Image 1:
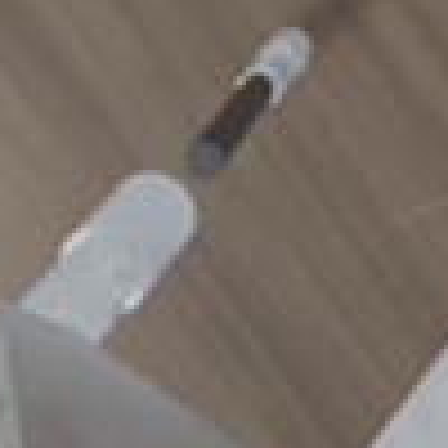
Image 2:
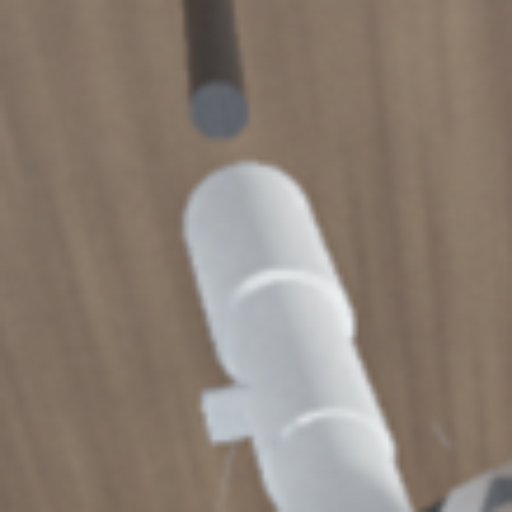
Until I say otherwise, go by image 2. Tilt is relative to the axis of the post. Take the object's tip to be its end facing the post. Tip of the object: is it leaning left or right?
Left.
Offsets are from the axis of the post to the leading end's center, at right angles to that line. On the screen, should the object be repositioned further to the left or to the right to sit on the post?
It should be repositioned further to the left.
